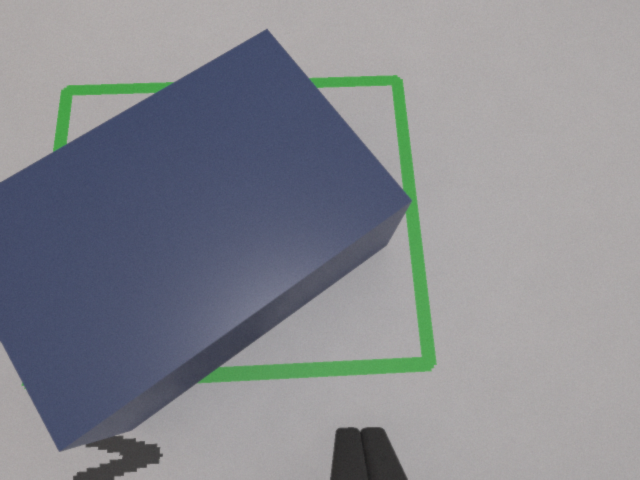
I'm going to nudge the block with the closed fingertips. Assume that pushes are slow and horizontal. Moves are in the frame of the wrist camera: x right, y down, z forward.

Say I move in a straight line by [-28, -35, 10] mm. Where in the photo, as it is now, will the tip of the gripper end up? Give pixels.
[245, 290]

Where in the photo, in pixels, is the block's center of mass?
[197, 234]

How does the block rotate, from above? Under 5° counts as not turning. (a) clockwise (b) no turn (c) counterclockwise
b

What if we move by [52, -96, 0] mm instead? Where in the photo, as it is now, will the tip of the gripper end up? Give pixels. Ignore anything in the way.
[582, 31]
